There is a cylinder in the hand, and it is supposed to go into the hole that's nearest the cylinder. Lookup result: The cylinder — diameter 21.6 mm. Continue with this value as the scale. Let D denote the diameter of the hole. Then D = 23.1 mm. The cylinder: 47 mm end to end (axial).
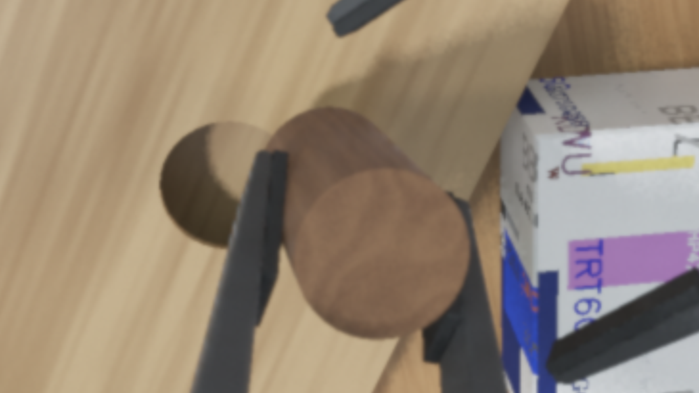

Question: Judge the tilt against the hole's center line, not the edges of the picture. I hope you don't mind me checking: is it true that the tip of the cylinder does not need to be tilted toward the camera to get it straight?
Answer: No

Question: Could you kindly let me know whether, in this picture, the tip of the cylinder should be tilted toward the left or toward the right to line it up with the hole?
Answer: The tip should be tilted toward the right.

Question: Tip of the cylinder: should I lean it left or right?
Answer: Right.

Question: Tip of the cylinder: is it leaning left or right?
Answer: Left.

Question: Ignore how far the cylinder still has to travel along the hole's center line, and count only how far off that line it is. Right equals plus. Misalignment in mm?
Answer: 15.9 mm

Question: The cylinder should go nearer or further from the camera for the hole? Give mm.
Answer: Further, 5.9 mm.
